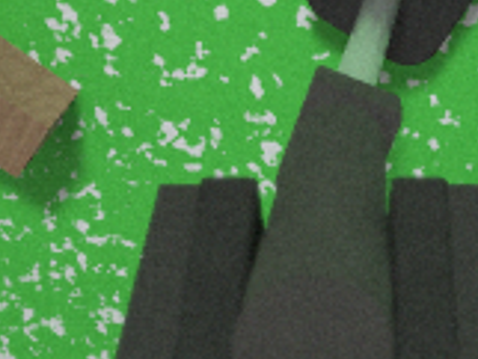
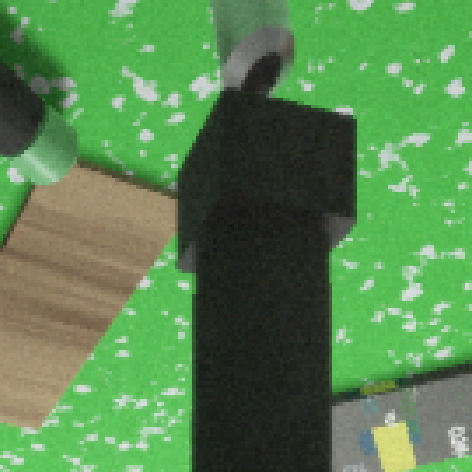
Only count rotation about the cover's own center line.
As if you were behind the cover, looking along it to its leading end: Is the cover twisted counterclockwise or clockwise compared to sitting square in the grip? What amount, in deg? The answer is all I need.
Clockwise, 22°

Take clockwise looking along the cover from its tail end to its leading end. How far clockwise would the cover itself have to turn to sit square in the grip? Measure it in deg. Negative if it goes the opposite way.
-22

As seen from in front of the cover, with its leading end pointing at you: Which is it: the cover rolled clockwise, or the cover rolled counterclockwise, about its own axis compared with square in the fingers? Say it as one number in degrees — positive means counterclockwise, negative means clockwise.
22

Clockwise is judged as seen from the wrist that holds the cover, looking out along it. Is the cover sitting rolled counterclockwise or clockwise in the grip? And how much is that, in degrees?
Clockwise, 22°

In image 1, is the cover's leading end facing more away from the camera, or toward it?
Away
